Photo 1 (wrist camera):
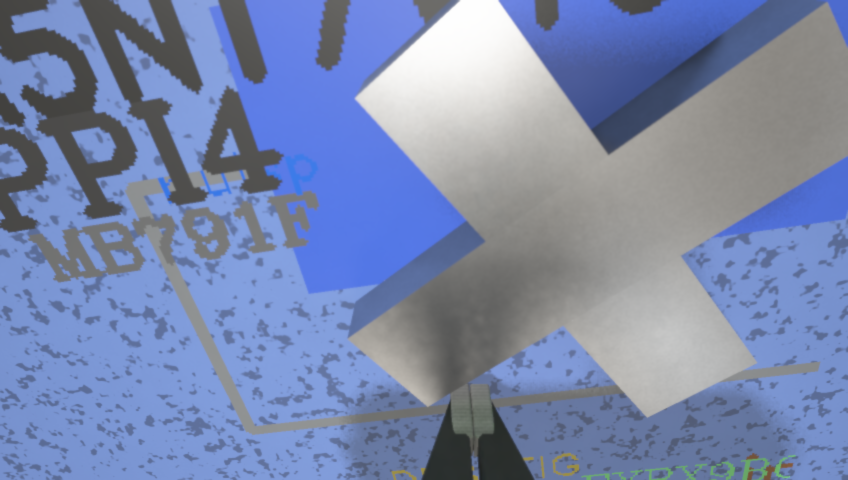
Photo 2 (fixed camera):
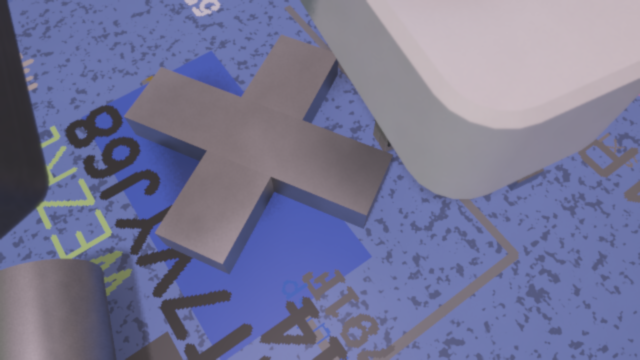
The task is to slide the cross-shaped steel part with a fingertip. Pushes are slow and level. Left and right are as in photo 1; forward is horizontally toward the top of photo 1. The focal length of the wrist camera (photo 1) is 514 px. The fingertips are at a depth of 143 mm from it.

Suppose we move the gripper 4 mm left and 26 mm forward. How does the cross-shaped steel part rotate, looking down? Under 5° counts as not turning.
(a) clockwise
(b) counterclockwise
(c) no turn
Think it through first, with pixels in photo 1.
The push goes from (469, 393) to (459, 317).
In photo 1, it goes mostly up.
The center of mass is at (575, 231).
The push's line passes left of the center of mass.
Pushing up, left of the center of mass, turns it clockwise.
Answer: a
